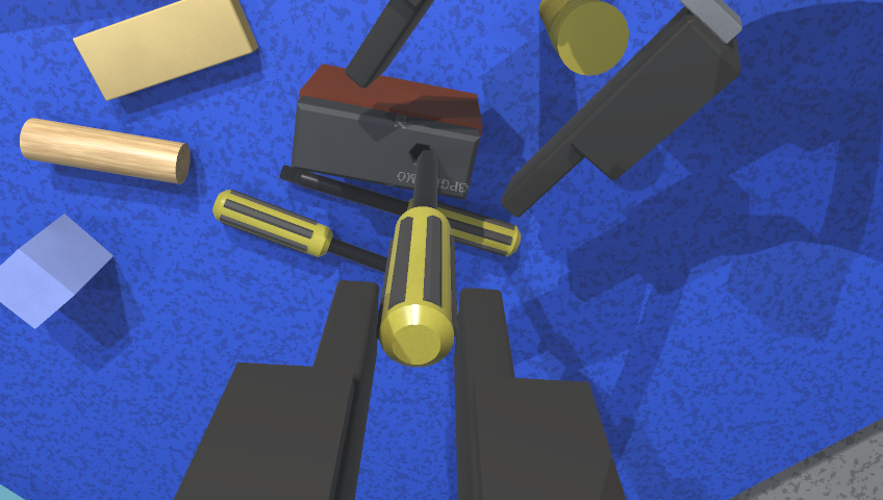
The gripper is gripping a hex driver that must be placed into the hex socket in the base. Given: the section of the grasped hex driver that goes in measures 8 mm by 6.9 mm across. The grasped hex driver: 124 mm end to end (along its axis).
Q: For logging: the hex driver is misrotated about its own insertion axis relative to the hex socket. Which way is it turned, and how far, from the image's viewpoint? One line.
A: counterclockwise 7 degrees

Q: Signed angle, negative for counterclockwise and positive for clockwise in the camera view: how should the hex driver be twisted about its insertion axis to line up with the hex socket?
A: 7°

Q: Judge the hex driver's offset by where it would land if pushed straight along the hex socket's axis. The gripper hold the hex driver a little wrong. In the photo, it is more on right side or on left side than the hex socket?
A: Right side
